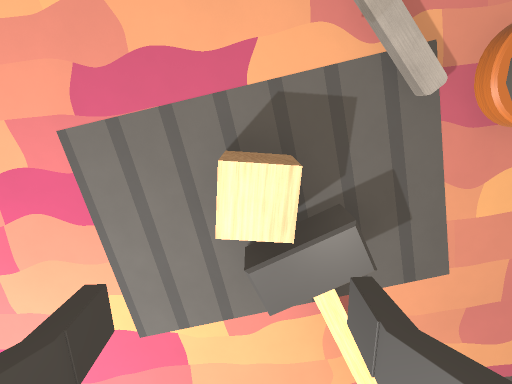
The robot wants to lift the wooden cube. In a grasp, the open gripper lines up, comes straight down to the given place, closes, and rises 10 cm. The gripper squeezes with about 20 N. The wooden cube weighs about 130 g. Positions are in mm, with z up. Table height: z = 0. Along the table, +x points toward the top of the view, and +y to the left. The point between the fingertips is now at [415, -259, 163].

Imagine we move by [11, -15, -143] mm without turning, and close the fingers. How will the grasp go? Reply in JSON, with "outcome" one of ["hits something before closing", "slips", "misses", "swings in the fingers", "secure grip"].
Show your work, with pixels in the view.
Open fingertips: [206, 188] and [312, 185]
Their height above the table: 20 mm
Way in: clear.
The fingers overlap it by 40 mm from their tips.
Width at the pads: 61 mm
Once gripped, the pads press on it about 5° from head-on.
Weight: about 130 g
Center of mass: [256, 192], 3 mm horizontally from the middle of where it's gripped
The pads can hold that.
Answer: {"outcome": "secure grip"}

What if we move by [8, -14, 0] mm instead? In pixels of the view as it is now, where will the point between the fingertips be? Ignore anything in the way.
[266, 286]

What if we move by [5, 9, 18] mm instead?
[197, 327]
